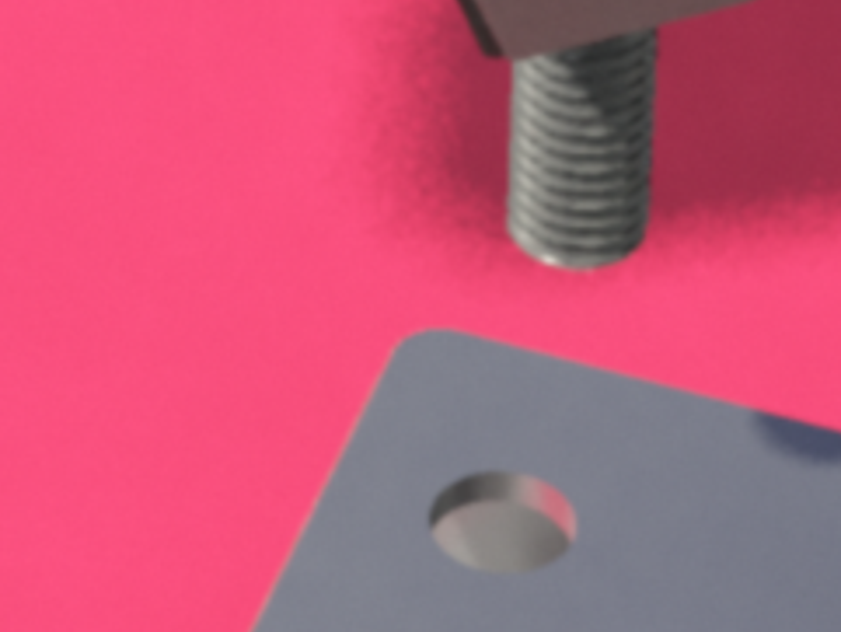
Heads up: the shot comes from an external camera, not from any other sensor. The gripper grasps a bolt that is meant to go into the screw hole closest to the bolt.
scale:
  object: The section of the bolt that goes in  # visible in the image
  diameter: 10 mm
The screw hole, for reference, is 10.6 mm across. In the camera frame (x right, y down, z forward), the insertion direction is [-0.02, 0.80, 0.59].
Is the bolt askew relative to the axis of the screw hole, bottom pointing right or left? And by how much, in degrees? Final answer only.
2 degrees right
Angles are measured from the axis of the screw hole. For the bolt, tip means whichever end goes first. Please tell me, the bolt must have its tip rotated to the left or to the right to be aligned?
To the left.
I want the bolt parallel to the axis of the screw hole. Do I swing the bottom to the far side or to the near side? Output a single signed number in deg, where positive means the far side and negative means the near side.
2
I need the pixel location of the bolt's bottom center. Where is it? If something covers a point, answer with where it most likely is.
(578, 229)
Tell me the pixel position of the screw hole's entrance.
(502, 522)
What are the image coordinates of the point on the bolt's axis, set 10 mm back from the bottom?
(582, 115)
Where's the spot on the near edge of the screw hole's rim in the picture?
(498, 573)
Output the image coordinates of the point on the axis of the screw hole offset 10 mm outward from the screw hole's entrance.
(510, 419)
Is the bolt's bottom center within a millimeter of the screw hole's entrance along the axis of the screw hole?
no
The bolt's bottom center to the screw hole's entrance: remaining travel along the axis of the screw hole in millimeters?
28.2 mm
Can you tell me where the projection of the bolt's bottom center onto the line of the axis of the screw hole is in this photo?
(525, 226)
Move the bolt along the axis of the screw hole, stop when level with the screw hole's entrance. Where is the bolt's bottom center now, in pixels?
(553, 524)
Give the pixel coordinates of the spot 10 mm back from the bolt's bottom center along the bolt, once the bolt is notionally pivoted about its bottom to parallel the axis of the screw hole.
(587, 119)
